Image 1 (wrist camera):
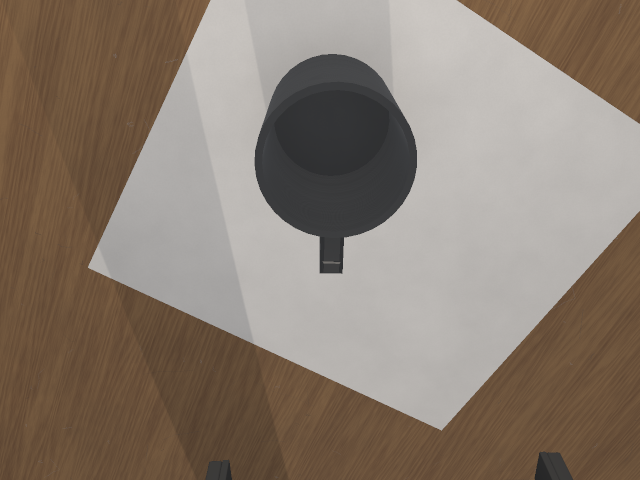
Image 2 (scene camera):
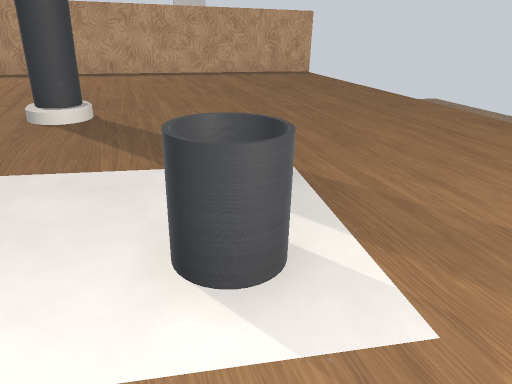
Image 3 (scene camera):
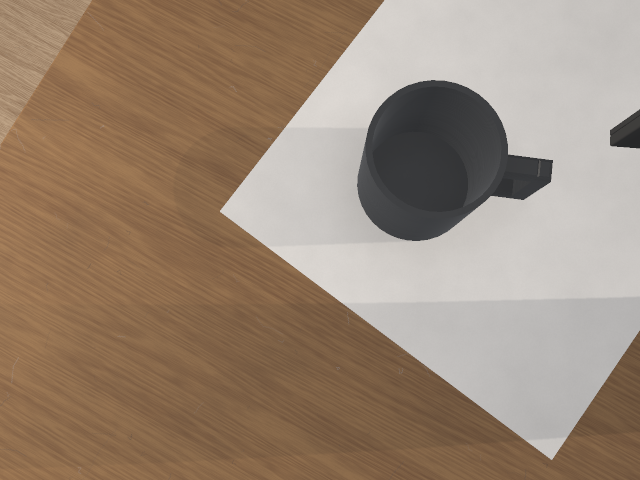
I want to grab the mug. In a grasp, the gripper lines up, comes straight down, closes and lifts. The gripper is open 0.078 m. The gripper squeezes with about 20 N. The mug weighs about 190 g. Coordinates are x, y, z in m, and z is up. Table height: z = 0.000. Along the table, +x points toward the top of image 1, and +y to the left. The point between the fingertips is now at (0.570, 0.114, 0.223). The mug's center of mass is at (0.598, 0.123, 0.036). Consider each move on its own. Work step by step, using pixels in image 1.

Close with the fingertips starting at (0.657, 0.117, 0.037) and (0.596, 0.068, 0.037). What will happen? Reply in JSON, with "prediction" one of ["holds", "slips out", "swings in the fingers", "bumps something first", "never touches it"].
Open fingertips: (346, 30) and (435, 152)
Their height above the table: 0.037 m
Way in: clear.
The fingers overlap it by 0.045 m from their tips.
They meet a corner or a slope.
That's too steep for friction to hold.
Answer: {"prediction": "slips out"}

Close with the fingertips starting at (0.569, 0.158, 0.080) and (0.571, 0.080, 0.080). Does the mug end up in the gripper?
Open fingertips: (263, 233) and (424, 228)
Their height above the table: 0.080 m
Way in: clear.
The fingers overlap it by 0.003 m from their tips.
They meet a corner or a slope.
That's too steep for friction to hold.
Answer: No

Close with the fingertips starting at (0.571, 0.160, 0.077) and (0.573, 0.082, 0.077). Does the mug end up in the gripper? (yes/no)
Open fingertips: (259, 227) and (419, 222)
Their height above the table: 0.077 m
Way in: clear.
The fingers overlap it by 0.006 m from their tips.
They only catch its edge, so the first finger pushes it aside.
Answer: no

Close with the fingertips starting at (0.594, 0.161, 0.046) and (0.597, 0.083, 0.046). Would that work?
Open fingertips: (259, 161) and (410, 157)
Their height above the table: 0.046 m
Way in: clear.
The fingers overlap it by 0.037 m from their tips.
Width at the pads: 0.072 m
Once gripped, the pads press on it about 10° from head-on.
Weight: about 190 g
Center of mass: (332, 147), 0.003 m horizontally from the middle of where it's gripped
The pads can hold that.
Answer: Yes.

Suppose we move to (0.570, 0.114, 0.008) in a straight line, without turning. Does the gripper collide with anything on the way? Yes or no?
Path of the gripper's tip: (383, 468) to (345, 179)
Height above the table: 0.223 m to 0.008 m
Nothing is in the way.
Answer: No

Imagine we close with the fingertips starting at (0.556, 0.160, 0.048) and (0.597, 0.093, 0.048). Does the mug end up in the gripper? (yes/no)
Open fingertips: (264, 228) and (390, 157)
Their height above the table: 0.048 m
Way in: a finger hits the mug at (403, 185).
Answer: no

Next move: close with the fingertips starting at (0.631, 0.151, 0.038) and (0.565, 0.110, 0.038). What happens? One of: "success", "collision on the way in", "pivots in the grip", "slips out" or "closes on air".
Open fingertips: (277, 85) and (354, 207)
Their height above the table: 0.038 m
Way in: clear.
The fingers overlap it by 0.045 m from their tips.
Width at the pads: 0.071 m
Once gripped, the pads press on it about 10° from head-on.
Weight: about 190 g
Center of mass: (332, 147), 0.008 m horizontally from the middle of where it's gripped
The pads can hold that.
Answer: success

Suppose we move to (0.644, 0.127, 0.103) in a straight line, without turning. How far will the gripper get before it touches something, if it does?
Path of the gripper's tip: (383, 468) to (327, 84)
Height above the table: 0.223 m to 0.103 m
Nothing is in the way.
Answer: All the way
